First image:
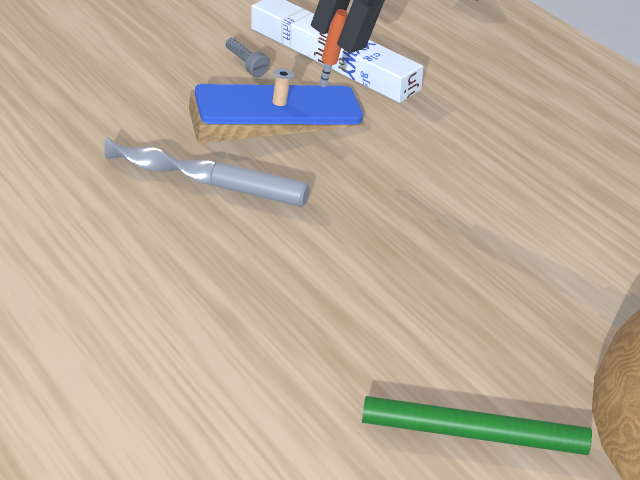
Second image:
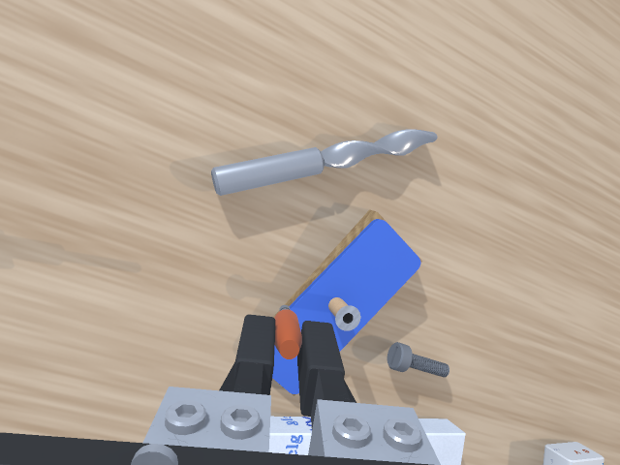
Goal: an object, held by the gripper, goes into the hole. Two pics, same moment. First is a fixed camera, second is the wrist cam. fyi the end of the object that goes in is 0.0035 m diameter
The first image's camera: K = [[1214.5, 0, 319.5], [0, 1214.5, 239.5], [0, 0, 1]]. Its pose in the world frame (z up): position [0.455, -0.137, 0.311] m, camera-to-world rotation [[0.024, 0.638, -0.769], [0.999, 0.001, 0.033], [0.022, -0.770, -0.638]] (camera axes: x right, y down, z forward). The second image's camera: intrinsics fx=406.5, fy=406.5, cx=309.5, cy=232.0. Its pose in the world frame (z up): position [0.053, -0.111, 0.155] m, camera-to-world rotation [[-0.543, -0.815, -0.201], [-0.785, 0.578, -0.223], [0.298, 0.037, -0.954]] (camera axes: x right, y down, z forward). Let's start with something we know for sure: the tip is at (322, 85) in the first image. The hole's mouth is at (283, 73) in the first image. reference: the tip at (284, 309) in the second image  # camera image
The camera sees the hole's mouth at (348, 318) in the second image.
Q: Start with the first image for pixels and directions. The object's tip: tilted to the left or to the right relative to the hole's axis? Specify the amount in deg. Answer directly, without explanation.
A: left, 4°
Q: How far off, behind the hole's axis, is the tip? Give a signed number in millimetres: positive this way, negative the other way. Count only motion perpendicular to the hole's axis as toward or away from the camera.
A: -17.4
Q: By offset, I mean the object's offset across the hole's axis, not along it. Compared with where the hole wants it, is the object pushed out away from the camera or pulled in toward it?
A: Pulled in
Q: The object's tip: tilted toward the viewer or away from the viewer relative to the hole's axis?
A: away
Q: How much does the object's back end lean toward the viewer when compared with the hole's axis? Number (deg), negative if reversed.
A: 8
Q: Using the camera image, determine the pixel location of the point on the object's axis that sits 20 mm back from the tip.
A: (332, 48)
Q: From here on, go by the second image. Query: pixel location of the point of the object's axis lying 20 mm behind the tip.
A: (286, 327)
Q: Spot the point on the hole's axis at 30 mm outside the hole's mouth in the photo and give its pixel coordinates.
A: (380, 353)
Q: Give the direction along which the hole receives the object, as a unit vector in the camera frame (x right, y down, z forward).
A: [-0.21, -0.13, 0.97]
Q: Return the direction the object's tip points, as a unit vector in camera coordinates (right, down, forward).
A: [-0.09, -0.04, 0.99]
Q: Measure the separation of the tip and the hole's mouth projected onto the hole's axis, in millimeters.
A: 7.6 mm
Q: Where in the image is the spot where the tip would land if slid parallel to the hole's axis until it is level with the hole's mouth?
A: (281, 302)
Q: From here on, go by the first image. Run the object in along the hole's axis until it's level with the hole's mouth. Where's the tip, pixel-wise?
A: (320, 100)
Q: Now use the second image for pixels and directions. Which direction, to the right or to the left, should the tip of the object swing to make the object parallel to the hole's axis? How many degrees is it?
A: left, 7°
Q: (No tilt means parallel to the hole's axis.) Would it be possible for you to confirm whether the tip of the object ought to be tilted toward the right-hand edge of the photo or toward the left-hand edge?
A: It ought to be tilted toward the left-hand edge.
